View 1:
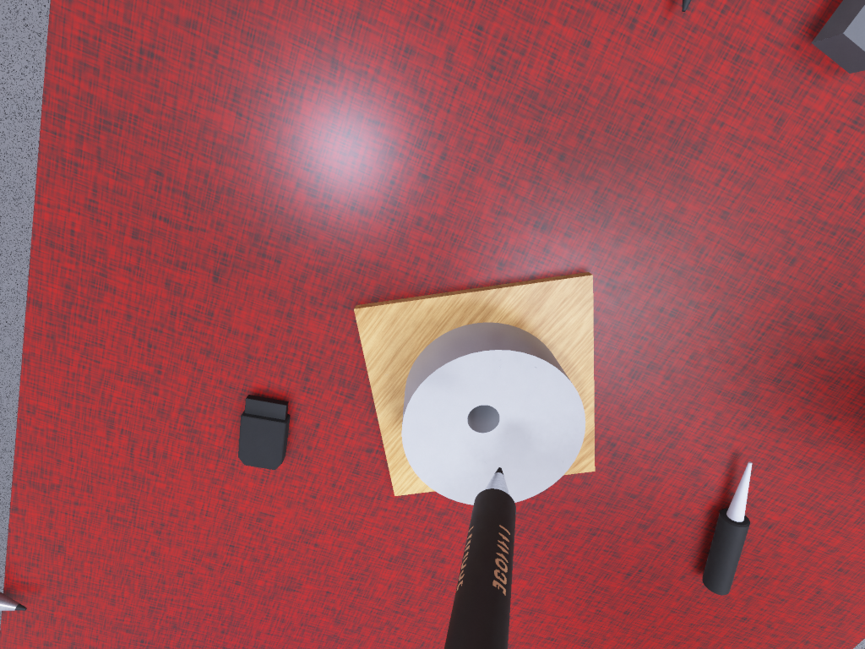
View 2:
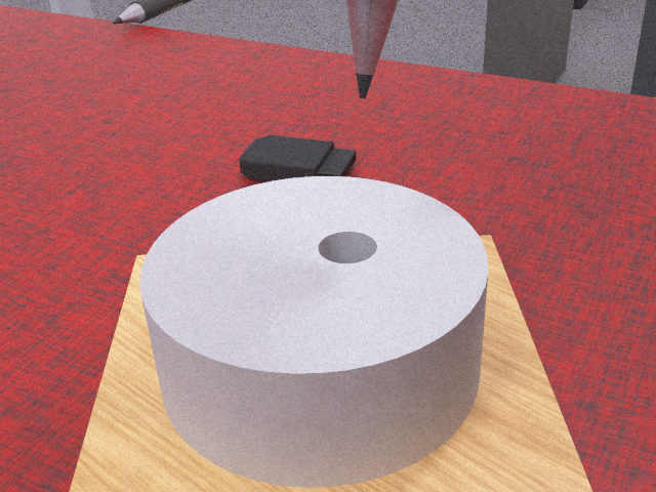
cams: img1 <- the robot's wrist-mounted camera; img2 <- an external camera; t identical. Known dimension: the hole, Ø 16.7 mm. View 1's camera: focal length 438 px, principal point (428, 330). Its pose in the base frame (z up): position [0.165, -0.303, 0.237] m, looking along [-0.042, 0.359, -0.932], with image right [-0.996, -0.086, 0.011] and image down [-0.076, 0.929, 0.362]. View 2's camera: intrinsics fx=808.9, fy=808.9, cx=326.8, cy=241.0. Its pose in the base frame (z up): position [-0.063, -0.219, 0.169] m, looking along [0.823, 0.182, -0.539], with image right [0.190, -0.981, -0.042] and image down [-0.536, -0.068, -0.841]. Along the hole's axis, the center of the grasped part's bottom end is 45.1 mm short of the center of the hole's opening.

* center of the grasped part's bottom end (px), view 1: (499, 468)
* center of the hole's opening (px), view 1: (483, 419)
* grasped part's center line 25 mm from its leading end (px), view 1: (494, 507)
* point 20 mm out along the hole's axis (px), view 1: (489, 442)
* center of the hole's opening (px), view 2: (347, 247)
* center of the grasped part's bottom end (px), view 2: (362, 98)
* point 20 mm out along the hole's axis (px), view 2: (345, 184)
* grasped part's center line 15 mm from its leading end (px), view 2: (368, 36)
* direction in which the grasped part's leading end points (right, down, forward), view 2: [-0.08, 0.94, 0.33]
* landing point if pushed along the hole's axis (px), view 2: (365, 248)
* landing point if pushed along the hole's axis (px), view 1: (485, 410)
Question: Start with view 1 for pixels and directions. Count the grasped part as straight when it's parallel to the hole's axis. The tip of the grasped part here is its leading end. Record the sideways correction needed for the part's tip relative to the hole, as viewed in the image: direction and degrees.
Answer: Left, 11.9°
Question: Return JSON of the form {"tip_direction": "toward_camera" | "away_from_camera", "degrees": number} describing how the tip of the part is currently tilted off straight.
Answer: {"tip_direction": "away_from_camera", "degrees": 9.0}
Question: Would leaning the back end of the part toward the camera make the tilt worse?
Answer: Yes
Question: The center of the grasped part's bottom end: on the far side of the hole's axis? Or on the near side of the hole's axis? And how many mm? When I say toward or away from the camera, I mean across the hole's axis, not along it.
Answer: 4.8 mm to the near side
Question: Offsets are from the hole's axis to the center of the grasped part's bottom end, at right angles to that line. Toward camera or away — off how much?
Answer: 4.8 mm toward the camera.
